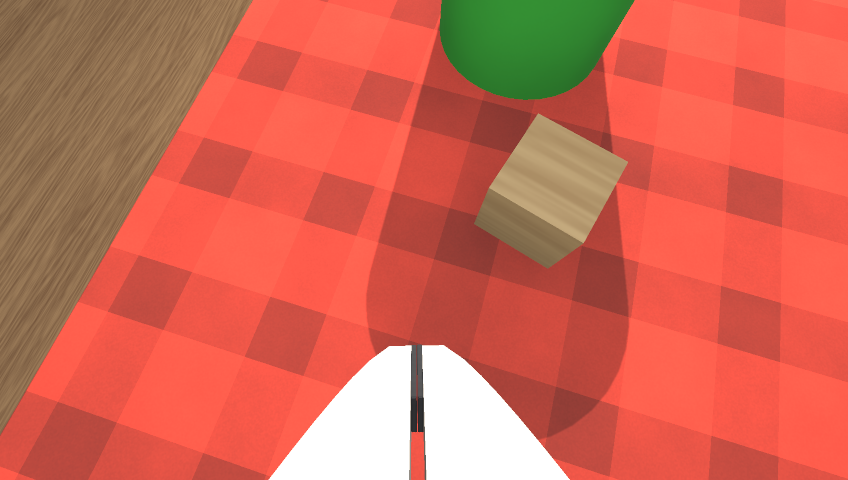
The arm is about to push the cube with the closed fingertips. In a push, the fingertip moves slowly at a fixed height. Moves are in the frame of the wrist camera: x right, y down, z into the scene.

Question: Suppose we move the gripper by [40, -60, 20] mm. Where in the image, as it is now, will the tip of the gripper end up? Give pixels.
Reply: [537, 161]

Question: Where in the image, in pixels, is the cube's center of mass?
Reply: [543, 196]

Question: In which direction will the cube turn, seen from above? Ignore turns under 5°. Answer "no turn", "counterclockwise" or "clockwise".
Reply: clockwise

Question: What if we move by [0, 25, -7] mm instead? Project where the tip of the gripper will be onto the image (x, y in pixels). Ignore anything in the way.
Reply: [416, 464]

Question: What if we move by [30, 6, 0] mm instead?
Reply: [522, 381]

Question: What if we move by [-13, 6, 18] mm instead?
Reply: [378, 361]
